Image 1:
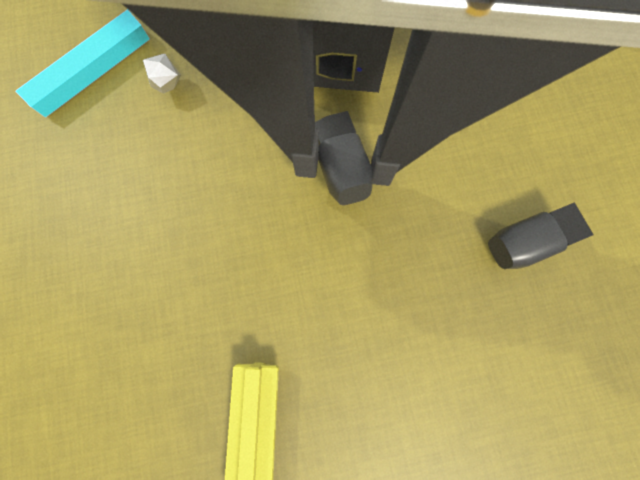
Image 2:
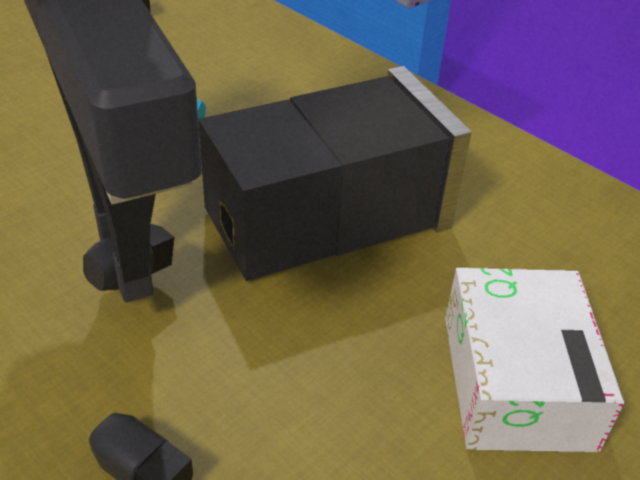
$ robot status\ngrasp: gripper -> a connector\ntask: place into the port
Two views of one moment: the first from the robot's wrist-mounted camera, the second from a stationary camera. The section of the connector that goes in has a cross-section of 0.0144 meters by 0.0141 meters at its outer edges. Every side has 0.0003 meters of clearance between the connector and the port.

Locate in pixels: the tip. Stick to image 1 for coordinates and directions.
(330, 126)
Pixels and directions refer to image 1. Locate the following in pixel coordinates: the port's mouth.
(335, 66)
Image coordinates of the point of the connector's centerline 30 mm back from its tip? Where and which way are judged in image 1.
(352, 188)
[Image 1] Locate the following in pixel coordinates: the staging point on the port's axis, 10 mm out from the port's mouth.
(333, 87)
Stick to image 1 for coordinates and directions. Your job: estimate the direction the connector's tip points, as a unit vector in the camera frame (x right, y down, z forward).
[-0.27, -0.89, 0.38]
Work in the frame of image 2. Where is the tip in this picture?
(162, 241)
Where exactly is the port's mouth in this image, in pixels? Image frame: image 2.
(227, 223)
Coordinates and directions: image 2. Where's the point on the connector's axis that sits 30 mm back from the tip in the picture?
(100, 269)
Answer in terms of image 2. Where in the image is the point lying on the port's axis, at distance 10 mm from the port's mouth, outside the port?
(204, 229)
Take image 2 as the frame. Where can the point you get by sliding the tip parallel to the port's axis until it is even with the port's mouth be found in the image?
(227, 224)
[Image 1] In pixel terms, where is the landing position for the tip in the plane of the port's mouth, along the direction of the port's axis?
(337, 66)
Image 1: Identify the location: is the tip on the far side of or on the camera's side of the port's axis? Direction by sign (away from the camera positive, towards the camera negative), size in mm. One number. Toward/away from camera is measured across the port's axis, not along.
-0.2
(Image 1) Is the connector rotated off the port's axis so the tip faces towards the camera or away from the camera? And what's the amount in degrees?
Away, 12°
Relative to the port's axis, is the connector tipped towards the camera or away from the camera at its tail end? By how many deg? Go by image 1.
Towards, 12°
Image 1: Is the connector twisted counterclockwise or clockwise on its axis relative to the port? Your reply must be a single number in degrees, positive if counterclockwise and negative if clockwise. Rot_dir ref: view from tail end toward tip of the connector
0
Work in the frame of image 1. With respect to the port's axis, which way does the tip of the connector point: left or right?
Left
